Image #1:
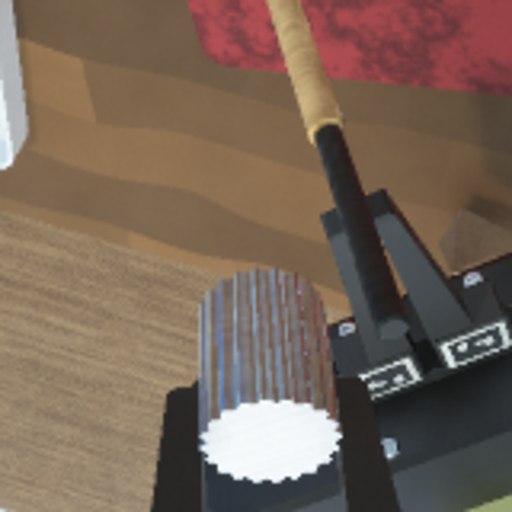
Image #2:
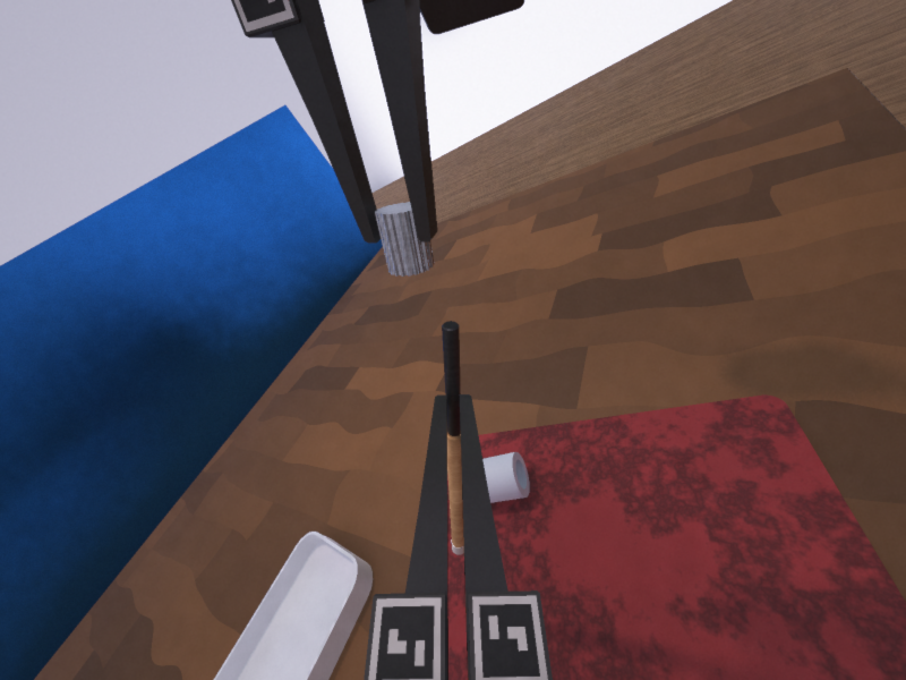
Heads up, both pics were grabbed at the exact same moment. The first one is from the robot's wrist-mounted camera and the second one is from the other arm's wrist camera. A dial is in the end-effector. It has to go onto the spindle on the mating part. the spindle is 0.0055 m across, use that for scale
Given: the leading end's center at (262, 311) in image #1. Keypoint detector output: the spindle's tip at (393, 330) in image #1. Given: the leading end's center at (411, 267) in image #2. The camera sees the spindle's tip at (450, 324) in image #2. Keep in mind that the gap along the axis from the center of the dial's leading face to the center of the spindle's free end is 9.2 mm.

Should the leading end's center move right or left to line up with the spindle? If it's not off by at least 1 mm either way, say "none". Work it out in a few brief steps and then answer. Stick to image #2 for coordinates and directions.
Leading end at (411, 267), spindle at (450, 324)
Gap along the axis ≈ 9.2 mm
Pushed straight on, it lands at (413, 290)
Its miss has a component of 33.7 px left
Scale that way ≈ 2.91 px/mm
Offset = 33.7 / 2.91 = 11.6 mm
Answer: right
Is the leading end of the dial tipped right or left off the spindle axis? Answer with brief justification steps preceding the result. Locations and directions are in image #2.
Leading end at (411, 267)
20 mm back along its center line: (400, 209)
If it were straight, that would be at (405, 209)
The difference has a component of 5.8 px left
At about 3.07 px/mm, that's 5.8 / 3.07 = 1.9 mm
Its back end leans asin(1.9 / 20) = 5° that way, so its leading end points right
Answer: right
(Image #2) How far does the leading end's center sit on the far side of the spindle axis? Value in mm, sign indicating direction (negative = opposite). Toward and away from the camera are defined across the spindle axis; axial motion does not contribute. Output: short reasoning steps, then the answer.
Image #2: leading end at (411, 267), spindle at (450, 324)
Image #1: leading end at (262, 311), spindle at (393, 330)
Let g be the gap along the axis, d the offset away from image #2's camera, and s the offset to the right in image #2
s ≈ -11.6 mm
In image #2 it looks 21.2 mm out along the axis: 0.85 g + 0.53 d + 0.03 s = 21.2
In image #1 it looks -7.5 mm out along the axis: 0.78 g - 0.62 d - 0.1 s = -7.5
Solving: g = 9.3 mm, d = 25.7 mm
Answer: 25.7
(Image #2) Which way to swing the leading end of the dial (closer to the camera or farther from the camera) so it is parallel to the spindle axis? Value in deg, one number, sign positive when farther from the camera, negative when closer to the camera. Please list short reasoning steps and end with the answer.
Leading end at (411, 267)
20 mm back along its center line: (400, 209)
If it were straight, that would be at (405, 209)
The difference has a component of 0.7 px farther from the camera
At about 0.78 px/mm, that's 0.7 / 0.78 = 0.9 mm
Its back end leans asin(0.9 / 20) = 3° that way, so its leading end points closer to the camera
Answer: 3
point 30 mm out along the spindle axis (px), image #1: (450, 501)
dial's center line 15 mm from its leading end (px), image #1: (268, 403)
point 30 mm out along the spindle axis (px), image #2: (446, 229)
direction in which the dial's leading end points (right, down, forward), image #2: [0.12, 0.84, 0.53]
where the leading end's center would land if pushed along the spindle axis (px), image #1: (252, 262)
